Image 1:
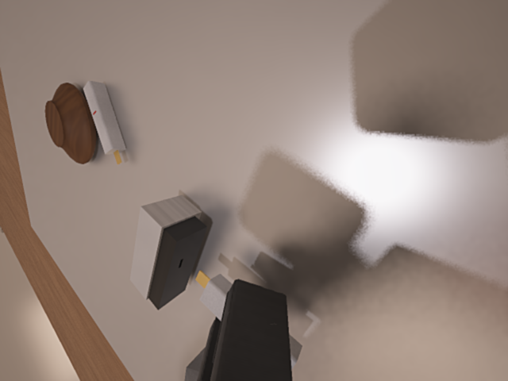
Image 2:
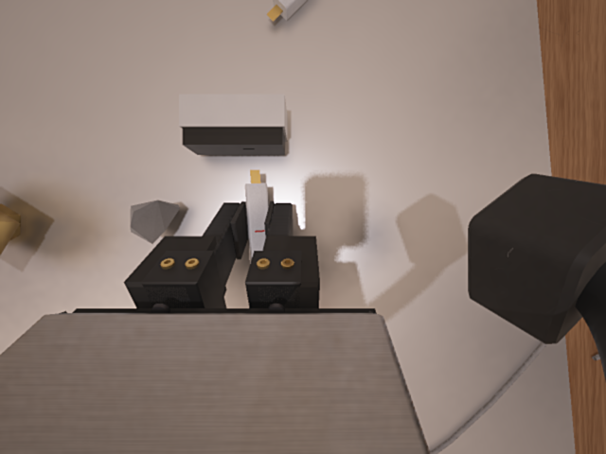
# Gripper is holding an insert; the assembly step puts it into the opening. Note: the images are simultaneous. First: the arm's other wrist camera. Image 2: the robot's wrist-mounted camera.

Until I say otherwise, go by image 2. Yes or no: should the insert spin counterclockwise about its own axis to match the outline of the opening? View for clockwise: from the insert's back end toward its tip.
yes
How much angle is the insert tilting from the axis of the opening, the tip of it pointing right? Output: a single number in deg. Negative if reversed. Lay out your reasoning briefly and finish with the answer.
Tip at [254, 169]
30 mm back along its center line: [258, 223]
If it were straight, that would be at [254, 223]
The difference has a component of 3.6 px right
At about 1.82 px/mm, that's 3.6 / 1.82 = 2.0 mm
Its back end leans asin(2.0 / 30) = 4° that way, so its tip points left
So: -4
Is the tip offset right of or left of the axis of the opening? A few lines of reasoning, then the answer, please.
Tip at [254, 169], opening at [248, 148]
Gap along the axis ≈ 11.7 mm
Pushed straight in, it lands at [254, 149]
Its miss has a component of 6.1 px right
Scale that way ≈ 1.83 px/mm
Offset = 6.1 / 1.83 = 3.3 mm
So: right
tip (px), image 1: [198, 274]
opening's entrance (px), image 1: [180, 263]
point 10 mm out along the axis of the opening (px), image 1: [193, 277]
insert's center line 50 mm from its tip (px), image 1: [287, 358]
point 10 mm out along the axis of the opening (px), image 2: [248, 166]
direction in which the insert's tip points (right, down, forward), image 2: [-0.07, -1.00, 0.00]
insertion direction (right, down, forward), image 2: [0.00, -1.00, 0.00]
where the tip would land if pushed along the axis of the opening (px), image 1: [182, 258]
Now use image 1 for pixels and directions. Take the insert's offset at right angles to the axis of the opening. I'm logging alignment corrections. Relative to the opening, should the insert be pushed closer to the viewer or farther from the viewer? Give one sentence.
It should be pushed farther from the viewer.
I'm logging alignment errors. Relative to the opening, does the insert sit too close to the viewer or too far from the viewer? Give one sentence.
It sits too close to the viewer.
